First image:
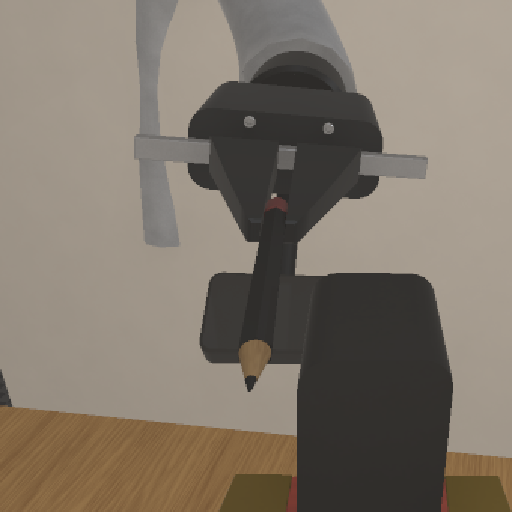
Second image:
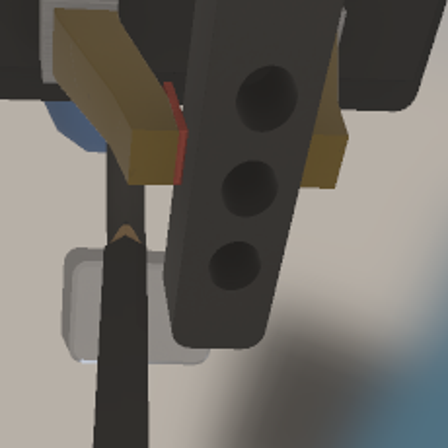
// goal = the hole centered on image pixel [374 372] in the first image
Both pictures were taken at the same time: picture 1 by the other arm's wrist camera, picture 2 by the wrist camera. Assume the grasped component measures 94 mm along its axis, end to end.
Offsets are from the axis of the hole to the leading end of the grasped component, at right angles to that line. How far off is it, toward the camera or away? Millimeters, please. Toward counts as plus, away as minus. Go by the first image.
-18.6 mm

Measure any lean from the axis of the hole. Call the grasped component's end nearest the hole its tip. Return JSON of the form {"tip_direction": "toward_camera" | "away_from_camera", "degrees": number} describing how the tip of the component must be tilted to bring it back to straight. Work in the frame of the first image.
{"tip_direction": "away_from_camera", "degrees": 1.6}

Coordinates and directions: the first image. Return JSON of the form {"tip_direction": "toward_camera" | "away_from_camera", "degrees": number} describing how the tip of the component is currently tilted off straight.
{"tip_direction": "toward_camera", "degrees": 1.6}

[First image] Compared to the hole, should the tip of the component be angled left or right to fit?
Left.

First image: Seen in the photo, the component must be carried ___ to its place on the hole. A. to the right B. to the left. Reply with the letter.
A

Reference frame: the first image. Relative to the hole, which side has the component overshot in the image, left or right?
Left
